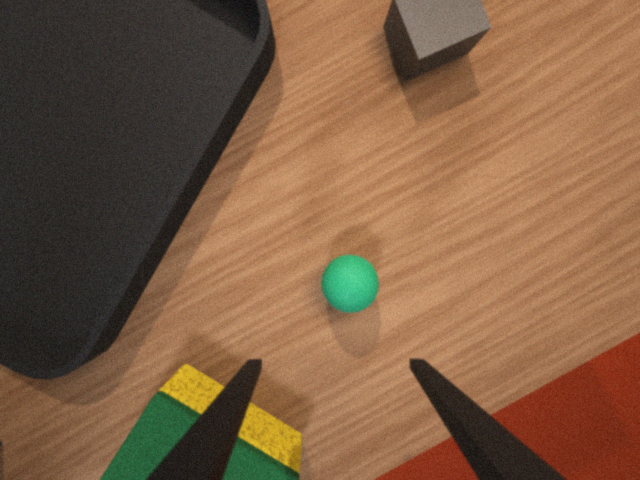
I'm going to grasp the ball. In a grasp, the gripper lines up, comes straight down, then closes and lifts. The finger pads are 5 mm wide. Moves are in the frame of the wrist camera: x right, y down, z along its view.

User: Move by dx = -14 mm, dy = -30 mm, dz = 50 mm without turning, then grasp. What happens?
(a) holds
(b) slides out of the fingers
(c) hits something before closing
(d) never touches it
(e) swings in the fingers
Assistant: c
